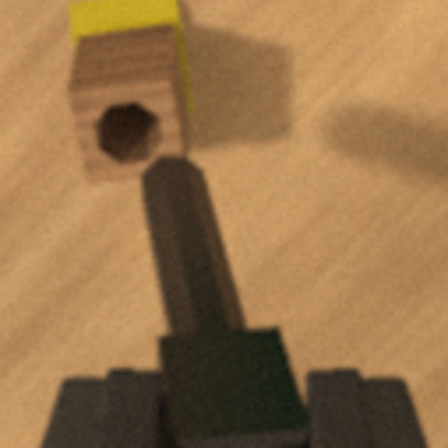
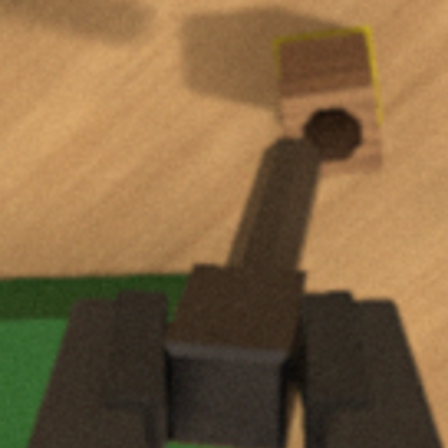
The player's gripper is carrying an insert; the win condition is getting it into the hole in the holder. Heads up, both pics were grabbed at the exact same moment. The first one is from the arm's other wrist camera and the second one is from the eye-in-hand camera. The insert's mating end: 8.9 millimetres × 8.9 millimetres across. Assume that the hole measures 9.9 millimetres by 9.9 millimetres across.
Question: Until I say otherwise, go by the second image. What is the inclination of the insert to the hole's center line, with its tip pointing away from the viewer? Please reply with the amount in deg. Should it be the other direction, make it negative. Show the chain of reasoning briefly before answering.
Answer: Tip at (292, 163)
50 mm back along its center line: (245, 331)
If it were straight, that would be at (294, 350)
The difference has a component of 19.4 px toward the viewer
At about 6.87 px/mm, that's 19.4 / 6.87 = 2.8 mm
Its back end leans asin(2.8 / 50) = 3° that way, so its tip points away from the viewer
Answer: 3
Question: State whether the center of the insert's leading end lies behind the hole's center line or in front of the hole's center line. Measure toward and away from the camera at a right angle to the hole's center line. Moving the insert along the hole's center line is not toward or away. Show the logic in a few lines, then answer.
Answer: The second image: tip at (292, 163), hole at (332, 135)
The first image: tip at (172, 183), hole at (128, 133)
Let g be the gap along the axis, d the offset away from the second image's camera, and s the offset to the right in the second image
s ≈ -6.5 mm
In the second image it looks 3.9 mm out along the axis: 0.43 g + 0.9 d + 0.03 s = 3.9
In the first image it looks 6.6 mm out along the axis: 0.41 g - 0.9 d + 0.16 s = 6.6
Solving: g = 14.0 mm, d = -2.1 mm
Answer: In front
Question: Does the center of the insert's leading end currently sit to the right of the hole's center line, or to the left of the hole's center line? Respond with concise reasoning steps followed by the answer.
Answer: Tip at (292, 163), hole at (332, 135)
Gap along the axis ≈ 14.0 mm
Pushed straight in, it lands at (291, 125)
Its miss has a component of 40.0 px to the left
Scale that way ≈ 6.15 px/mm
Offset = 40.0 / 6.15 = 6.5 mm
Answer: Left
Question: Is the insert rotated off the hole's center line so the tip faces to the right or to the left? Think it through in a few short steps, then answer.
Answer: Tip at (292, 163)
50 mm back along its center line: (245, 331)
If it were straight, that would be at (294, 350)
The difference has a component of 47.6 px to the left
At about 8.48 px/mm, that's 47.6 / 8.48 = 5.6 mm
Its back end leans asin(5.6 / 50) = 6° that way, so its tip points to the right
Answer: Right
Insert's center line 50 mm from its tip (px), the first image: (223, 399)
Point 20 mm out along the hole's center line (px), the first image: (122, 192)
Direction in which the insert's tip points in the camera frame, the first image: [-0.15, -0.32, 0.93]
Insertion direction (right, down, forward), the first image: [-0.03, -0.28, 0.96]
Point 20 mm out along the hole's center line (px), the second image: (336, 192)
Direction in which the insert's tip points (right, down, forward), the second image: [0.15, -0.20, 0.97]
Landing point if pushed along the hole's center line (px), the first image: (172, 142)
